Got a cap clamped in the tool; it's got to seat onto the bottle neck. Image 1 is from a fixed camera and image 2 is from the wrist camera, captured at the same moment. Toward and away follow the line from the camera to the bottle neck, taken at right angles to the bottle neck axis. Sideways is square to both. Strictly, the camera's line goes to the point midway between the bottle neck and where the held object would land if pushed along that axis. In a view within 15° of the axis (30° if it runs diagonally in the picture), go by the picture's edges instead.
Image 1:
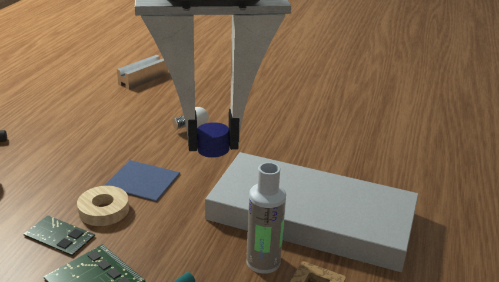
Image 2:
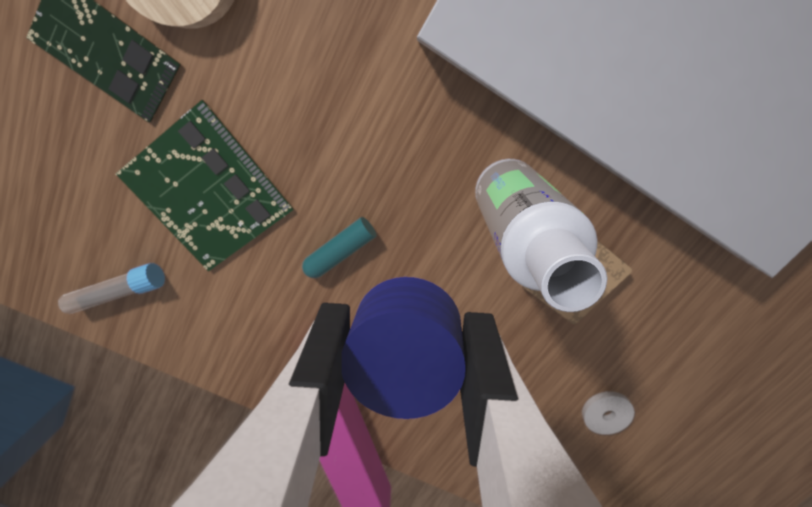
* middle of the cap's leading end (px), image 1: (213, 149)
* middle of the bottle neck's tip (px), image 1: (269, 168)
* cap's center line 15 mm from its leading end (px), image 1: (212, 131)
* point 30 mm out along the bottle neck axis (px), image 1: (271, 133)
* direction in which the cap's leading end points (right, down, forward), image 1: [0.02, 0.87, 0.49]
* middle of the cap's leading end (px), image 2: (408, 324)
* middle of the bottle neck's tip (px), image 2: (574, 284)
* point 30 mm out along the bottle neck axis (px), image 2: (624, 353)
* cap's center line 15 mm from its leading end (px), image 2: (402, 364)
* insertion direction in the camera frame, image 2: [0.03, -0.39, 0.92]
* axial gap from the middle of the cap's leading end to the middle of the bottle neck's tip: 20 mm
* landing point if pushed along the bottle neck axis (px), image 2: (409, 283)
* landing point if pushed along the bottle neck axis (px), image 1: (213, 172)
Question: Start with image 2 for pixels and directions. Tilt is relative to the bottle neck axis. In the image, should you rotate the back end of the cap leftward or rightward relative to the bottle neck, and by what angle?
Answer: Rightward, 1.5°
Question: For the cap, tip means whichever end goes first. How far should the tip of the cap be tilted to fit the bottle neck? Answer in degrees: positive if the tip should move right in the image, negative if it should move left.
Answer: -1.5°
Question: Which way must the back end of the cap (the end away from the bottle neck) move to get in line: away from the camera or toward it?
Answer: Away from the camera
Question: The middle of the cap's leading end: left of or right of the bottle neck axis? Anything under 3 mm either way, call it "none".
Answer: left
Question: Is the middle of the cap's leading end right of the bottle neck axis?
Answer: no
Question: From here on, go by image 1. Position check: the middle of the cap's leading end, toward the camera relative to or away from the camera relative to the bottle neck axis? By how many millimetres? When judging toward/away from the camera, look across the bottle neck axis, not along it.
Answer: toward, 9 mm
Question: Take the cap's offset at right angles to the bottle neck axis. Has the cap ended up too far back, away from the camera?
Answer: No
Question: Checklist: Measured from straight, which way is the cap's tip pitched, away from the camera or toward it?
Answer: The tip is pitched 2.0° toward the camera.
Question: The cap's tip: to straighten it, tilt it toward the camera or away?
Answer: Away, by 2.0°.
